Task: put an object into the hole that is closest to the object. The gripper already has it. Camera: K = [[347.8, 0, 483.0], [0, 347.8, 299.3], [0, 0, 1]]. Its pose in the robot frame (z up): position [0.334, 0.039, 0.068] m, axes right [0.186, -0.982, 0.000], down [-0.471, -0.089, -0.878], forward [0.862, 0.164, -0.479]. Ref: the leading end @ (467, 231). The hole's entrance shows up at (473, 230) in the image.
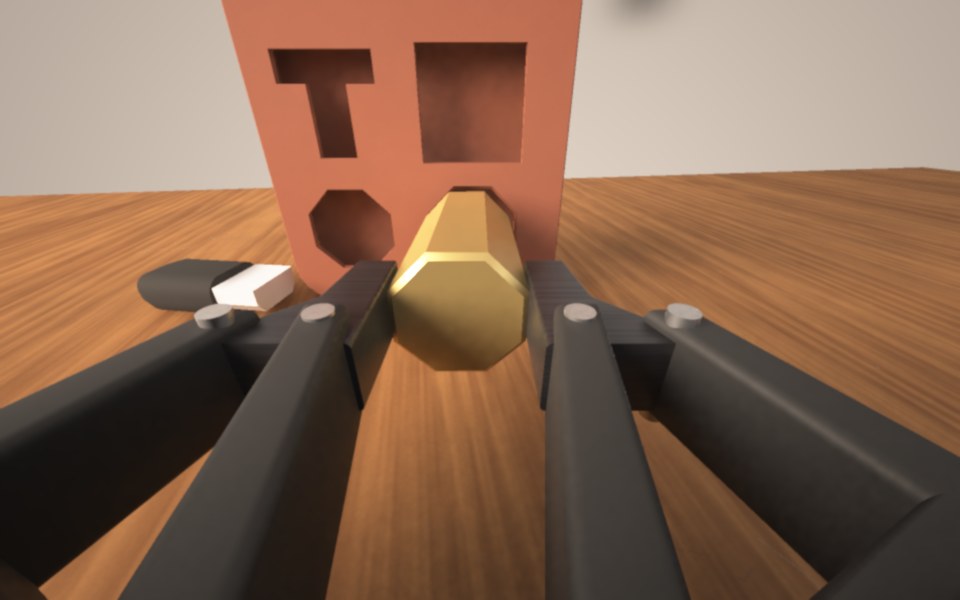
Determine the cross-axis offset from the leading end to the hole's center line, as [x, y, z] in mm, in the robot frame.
[0.3, -1.8, -1.2]
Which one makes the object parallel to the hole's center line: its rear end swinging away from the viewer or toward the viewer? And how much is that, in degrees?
Away, 0.6°
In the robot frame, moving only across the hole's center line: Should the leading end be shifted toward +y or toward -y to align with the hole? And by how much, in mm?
-y, 2 mm
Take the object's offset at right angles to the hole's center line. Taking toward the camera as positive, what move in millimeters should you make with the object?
-1 mm
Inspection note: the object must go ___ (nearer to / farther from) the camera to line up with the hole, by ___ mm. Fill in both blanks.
Farther from, 1 mm
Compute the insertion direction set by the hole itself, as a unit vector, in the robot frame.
[0.98, 0.19, 0.00]
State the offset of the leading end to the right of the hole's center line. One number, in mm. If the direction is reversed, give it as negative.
-2
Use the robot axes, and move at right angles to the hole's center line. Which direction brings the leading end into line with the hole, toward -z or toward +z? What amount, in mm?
-z, 1 mm
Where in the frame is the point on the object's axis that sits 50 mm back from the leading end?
(460, 299)
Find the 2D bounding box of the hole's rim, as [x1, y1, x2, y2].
[431, 188, 514, 268]
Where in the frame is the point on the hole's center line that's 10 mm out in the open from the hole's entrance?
(472, 239)
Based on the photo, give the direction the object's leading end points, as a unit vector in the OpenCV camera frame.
[-0.01, -0.47, 0.88]
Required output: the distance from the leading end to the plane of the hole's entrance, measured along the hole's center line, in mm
5 mm
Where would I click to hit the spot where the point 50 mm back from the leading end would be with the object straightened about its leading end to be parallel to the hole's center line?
(459, 301)
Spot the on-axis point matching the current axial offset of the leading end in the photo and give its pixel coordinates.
(473, 235)
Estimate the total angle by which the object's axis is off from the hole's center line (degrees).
0.7°
